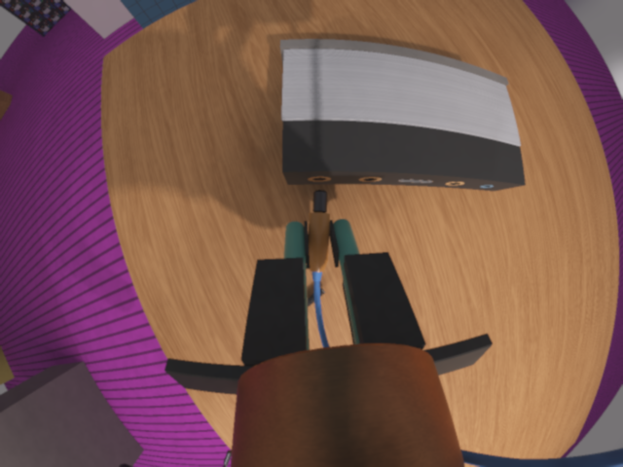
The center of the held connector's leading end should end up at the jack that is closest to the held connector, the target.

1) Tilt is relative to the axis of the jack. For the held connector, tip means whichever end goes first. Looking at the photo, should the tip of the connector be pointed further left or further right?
It should be pointed further left.

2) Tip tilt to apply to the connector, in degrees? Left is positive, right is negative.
+4°
